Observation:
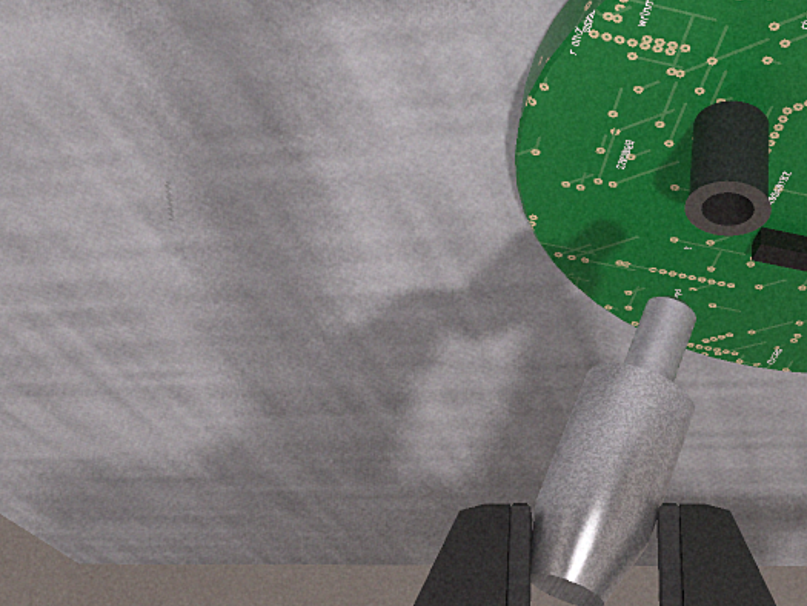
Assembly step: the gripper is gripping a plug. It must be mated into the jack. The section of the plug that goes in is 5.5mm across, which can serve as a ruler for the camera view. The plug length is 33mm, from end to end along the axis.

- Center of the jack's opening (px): (727, 209)
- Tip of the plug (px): (673, 306)
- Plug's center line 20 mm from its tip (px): (611, 471)
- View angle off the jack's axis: 51°
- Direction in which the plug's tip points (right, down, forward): [0.33, -0.84, 0.42]
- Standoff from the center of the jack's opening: 13.9 mm
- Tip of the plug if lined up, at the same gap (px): (723, 313)
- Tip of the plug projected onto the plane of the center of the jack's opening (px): (680, 202)
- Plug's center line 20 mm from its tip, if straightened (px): (661, 477)
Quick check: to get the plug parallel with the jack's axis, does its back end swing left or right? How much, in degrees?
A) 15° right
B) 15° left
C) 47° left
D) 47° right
A
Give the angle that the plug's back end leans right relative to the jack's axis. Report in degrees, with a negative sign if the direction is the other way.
-15
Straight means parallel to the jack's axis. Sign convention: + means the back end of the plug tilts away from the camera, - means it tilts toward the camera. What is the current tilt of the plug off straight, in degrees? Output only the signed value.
+2
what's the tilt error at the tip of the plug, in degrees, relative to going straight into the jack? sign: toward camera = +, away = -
+2°
